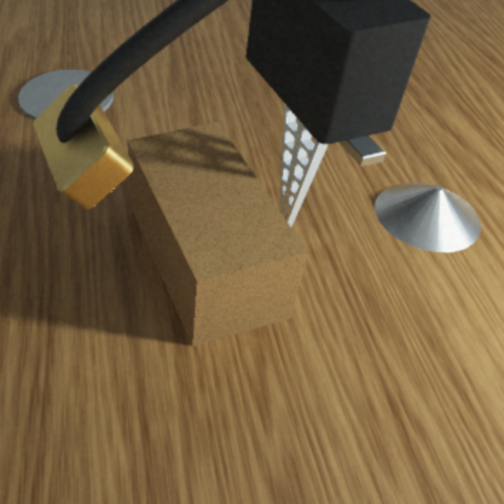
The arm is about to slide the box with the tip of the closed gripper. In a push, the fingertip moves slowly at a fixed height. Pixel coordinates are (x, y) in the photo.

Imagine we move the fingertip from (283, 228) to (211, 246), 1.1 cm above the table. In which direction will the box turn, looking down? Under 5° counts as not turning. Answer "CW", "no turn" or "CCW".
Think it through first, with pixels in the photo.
In the photo, it goes mostly left.
The center of mass is at (206, 226). Projected to the push's height, it's at (204, 247).
The push's line passes through the center of mass.
Pushing left, through the center of mass, slides it with almost no turn.
Answer: no turn
